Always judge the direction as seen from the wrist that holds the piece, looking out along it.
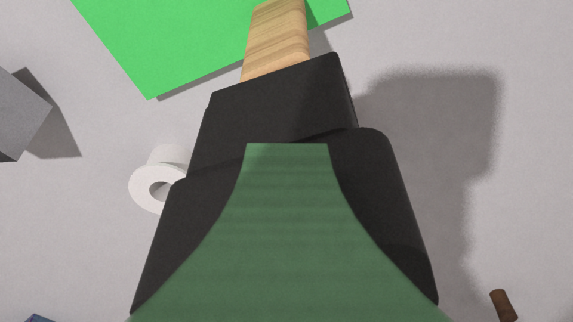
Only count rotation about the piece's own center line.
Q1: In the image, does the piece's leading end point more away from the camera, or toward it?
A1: away
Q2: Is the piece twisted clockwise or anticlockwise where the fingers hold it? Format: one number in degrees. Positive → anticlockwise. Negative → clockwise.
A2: 20.4
